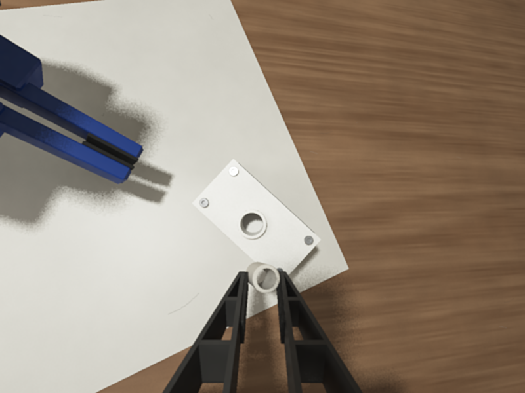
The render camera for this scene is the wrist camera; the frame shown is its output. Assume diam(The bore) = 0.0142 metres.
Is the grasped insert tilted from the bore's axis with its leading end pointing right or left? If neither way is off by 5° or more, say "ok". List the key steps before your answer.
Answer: Leading end at (257, 274)
20 mm back along its center line: (265, 278)
If it were straight, that would be at (256, 285)
The difference has a component of 8.8 px right
At about 1.98 px/mm, that's 8.8 / 1.98 = 4.4 mm
Its back end leans asin(4.4 / 20) = 13° that way, so its leading end points left
Final answer: left
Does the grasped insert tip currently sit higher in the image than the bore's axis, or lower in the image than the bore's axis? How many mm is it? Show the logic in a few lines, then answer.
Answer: Leading end at (257, 274), bore at (251, 224)
Gap along the axis ≈ 4.1 mm
Pushed straight in, it lands at (257, 272)
Its miss has a component of 47.8 px down in the image
Scale that way ≈ 1.67 px/mm
Offset = 47.8 / 1.67 = 28.6 mm
Final answer: 28.6 mm lower
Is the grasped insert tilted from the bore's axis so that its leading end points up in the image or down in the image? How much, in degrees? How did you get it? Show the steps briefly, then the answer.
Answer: Leading end at (257, 274)
20 mm back along its center line: (265, 278)
If it were straight, that would be at (256, 285)
The difference has a component of 6.7 px up in the image
At about 1.99 px/mm, that's 6.7 / 1.99 = 3.4 mm
Its back end leans asin(3.4 / 20) = 10° that way, so its leading end points down in the image
Final answer: 10° down
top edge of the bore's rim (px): (251, 212)
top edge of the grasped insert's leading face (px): (256, 261)
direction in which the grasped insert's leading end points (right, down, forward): [-0.22, 0.19, 0.96]
